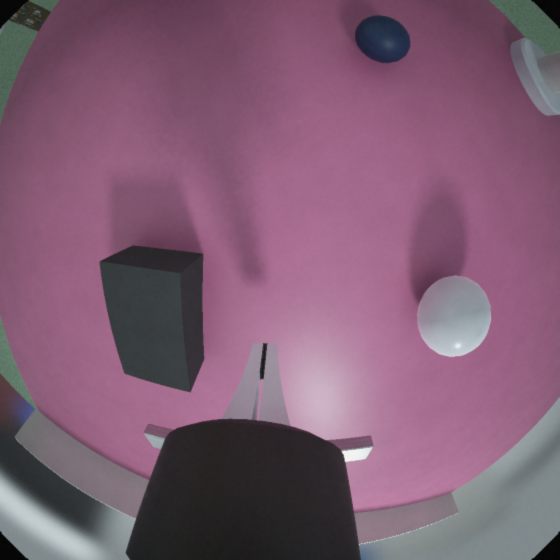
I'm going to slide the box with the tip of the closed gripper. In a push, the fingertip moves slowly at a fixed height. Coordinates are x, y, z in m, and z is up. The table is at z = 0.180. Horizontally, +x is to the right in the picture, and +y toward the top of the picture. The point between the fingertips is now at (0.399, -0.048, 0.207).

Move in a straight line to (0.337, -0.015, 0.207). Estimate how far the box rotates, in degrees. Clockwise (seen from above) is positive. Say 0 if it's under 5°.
-24

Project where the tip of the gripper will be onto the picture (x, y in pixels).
(163, 297)
